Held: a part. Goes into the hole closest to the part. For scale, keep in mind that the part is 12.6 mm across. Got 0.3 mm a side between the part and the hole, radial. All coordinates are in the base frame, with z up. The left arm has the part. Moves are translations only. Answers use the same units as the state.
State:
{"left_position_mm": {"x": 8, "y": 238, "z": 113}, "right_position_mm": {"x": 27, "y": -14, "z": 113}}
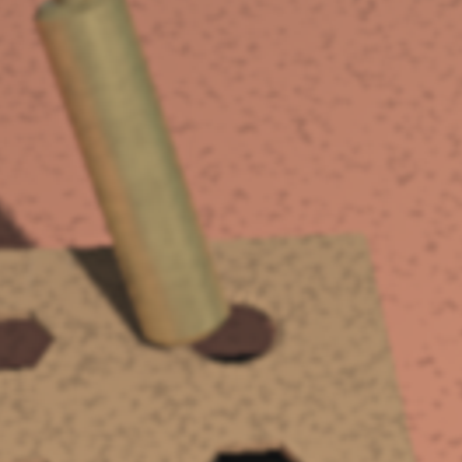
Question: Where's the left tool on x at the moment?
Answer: 8
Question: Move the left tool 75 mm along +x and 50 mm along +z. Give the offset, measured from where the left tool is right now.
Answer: {"x": 75, "y": 0, "z": 50}
